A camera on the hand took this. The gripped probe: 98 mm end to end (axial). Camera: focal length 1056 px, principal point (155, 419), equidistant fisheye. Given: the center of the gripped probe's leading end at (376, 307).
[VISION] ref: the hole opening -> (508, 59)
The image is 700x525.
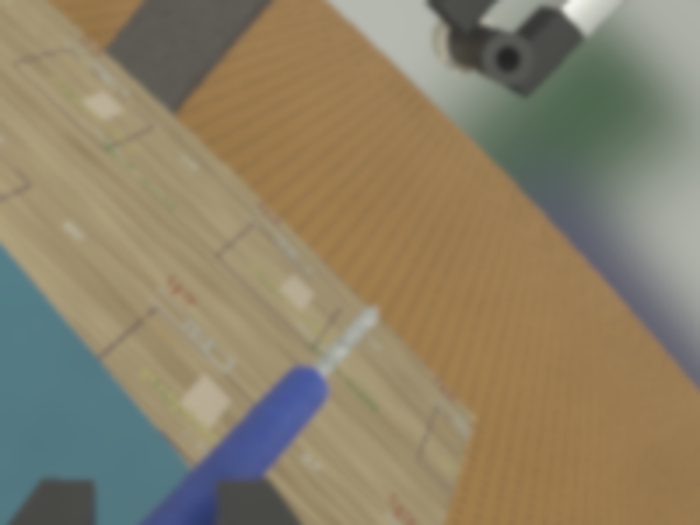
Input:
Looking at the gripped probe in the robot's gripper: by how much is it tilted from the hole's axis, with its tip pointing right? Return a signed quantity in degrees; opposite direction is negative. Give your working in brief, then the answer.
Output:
Tip at (376, 307)
50 mm back along its center line: (276, 420)
If it were straight, that would be at (445, 439)
The difference has a component of 163.0 px left
At about 7.23 px/mm, that's 163.0 / 7.23 = 22.5 mm
Its back end leans asin(22.5 / 50) = 27° that way, so its tip points right
Answer: 27
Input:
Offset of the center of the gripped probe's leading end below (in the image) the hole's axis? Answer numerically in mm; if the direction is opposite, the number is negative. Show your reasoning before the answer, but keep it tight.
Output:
Tip at (376, 307), hole at (508, 59)
Gap along the axis ≈ 18.8 mm
Pushed straight in, it lands at (357, 273)
Its miss has a component of 221.7 px down in the image
Scale that way ≈ 5.14 px/mm
Offset = 221.7 / 5.14 = 43.1 mm
Answer: 43.1
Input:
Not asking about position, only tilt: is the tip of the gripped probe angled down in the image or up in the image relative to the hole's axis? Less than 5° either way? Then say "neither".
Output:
neither
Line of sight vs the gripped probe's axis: 24°
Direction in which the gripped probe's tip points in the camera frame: [0.45, -0.40, 0.80]
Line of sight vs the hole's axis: 20°
